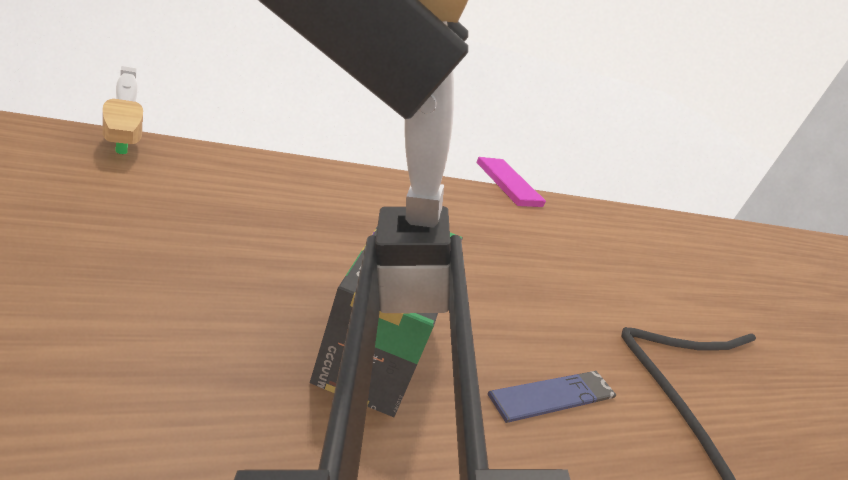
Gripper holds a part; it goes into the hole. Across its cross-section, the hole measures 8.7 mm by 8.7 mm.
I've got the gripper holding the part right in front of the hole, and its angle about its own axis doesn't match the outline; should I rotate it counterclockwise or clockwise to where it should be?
Rotate it 9° counterclockwise.
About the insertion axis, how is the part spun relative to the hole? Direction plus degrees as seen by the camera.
CW 9°
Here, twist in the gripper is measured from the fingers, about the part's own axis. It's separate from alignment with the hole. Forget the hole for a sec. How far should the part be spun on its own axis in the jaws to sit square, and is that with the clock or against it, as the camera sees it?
6 degrees against the clock
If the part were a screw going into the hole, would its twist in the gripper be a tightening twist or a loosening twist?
It would be a tightening twist of 6 degrees.
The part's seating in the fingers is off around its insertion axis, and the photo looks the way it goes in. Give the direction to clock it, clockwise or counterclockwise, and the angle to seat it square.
counterclockwise, 6°
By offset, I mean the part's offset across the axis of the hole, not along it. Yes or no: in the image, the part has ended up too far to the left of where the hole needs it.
No
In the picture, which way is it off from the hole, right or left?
right
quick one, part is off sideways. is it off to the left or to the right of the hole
to the right
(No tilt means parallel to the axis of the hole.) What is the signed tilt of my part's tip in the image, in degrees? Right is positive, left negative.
-3°
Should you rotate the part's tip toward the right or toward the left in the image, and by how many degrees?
Toward the right, 3°
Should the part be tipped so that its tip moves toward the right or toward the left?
Its tip should move toward the right.
